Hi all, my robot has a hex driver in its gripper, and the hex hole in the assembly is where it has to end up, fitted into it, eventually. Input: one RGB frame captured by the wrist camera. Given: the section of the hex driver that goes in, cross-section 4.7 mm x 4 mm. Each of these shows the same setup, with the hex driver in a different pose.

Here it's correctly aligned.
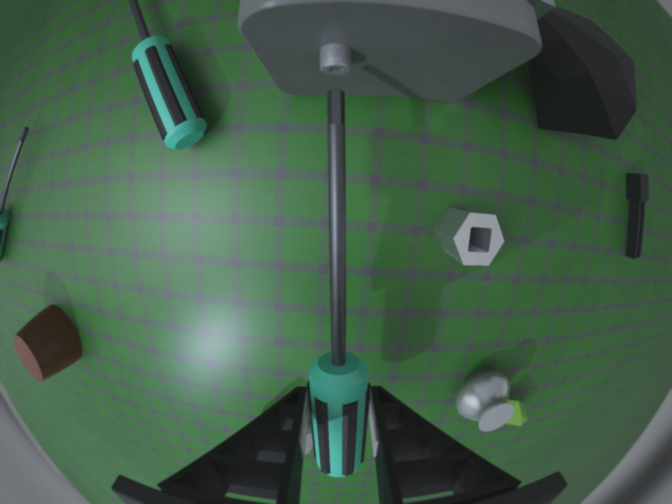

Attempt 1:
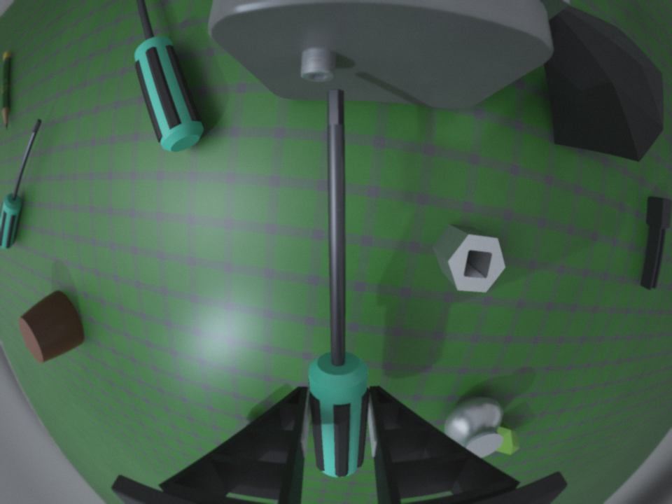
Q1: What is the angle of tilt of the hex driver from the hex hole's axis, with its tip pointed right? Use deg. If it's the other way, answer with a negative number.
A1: -3
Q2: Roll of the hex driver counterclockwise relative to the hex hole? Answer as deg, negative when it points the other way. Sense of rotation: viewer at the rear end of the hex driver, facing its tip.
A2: 11
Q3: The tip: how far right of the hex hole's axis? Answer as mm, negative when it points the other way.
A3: 4.7
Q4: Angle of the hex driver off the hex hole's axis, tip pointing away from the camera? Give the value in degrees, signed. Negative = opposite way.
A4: 0
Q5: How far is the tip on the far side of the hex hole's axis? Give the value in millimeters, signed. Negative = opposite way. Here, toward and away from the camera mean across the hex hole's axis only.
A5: 5.4
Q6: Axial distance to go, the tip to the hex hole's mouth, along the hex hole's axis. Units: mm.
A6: 1.9 mm

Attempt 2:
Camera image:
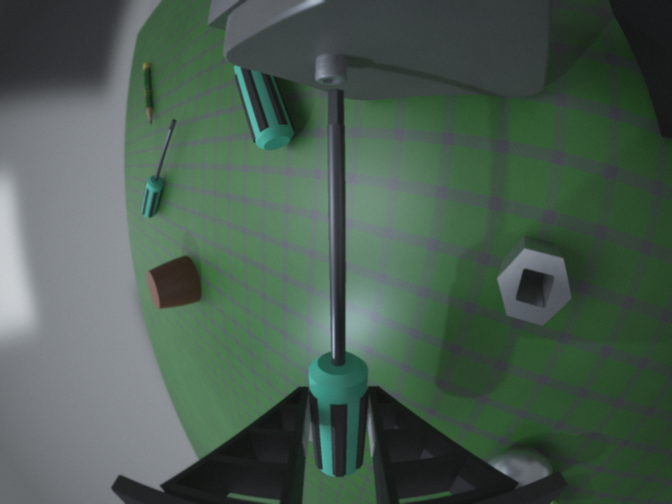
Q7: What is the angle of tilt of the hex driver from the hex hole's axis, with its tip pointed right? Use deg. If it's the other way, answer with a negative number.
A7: -2
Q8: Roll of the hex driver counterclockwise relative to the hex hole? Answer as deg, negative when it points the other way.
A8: -15
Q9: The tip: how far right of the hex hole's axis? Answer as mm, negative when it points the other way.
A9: 1.3
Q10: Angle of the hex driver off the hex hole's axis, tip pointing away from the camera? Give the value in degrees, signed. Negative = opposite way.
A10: 2
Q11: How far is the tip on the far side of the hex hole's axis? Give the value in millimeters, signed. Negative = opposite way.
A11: 0.7
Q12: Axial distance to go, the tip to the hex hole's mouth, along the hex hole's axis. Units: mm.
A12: 2.7 mm

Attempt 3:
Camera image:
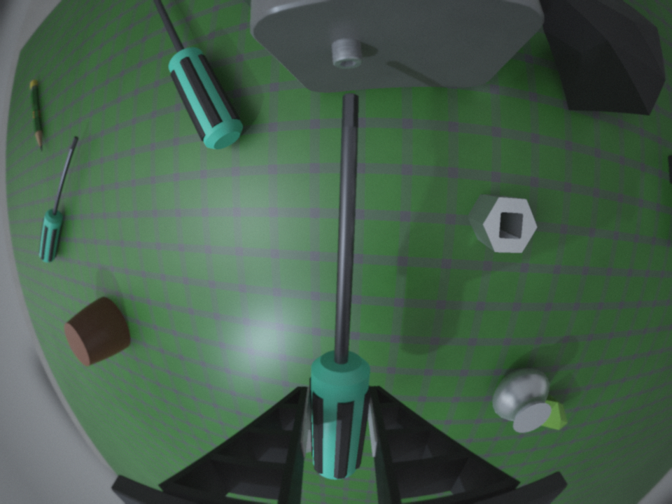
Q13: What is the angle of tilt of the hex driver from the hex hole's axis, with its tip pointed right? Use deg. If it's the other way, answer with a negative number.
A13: 5
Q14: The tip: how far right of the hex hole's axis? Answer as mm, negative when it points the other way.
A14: 0.0
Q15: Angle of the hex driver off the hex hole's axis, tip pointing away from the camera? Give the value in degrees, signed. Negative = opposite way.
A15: 2
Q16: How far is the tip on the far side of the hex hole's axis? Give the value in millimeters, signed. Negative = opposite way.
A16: 0.0
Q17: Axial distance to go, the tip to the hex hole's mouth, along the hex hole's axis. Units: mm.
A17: 10.2 mm

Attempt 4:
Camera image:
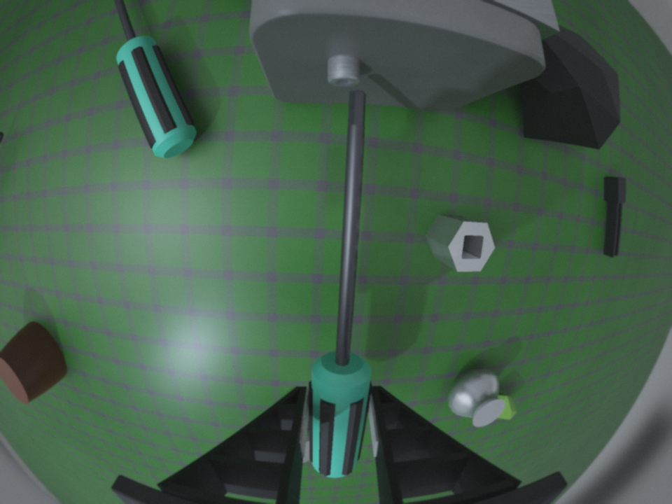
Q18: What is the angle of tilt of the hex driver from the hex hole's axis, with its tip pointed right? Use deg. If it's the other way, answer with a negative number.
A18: 3
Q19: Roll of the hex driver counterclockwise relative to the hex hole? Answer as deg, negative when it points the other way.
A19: -6
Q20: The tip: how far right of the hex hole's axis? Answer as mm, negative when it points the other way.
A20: 3.6
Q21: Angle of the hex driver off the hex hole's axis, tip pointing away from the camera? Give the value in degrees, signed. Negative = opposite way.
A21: 1
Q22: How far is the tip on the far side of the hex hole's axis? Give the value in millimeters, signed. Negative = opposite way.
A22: 1.9
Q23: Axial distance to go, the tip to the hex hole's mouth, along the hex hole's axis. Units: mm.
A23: 2.4 mm

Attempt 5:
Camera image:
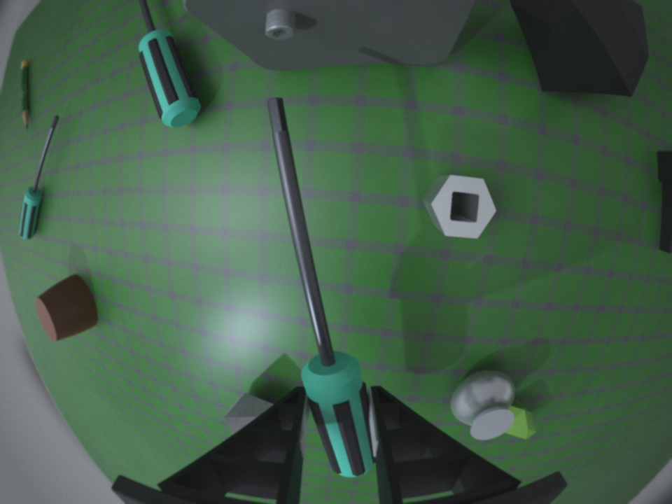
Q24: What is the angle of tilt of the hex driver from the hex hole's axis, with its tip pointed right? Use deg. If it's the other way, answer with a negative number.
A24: -9
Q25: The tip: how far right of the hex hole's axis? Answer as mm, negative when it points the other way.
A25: -1.0
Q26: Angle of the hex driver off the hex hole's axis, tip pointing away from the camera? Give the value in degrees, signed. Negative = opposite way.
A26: 3
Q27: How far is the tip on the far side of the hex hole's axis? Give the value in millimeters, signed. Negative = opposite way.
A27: 1.6
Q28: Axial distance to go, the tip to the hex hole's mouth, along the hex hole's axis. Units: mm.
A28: 20.9 mm
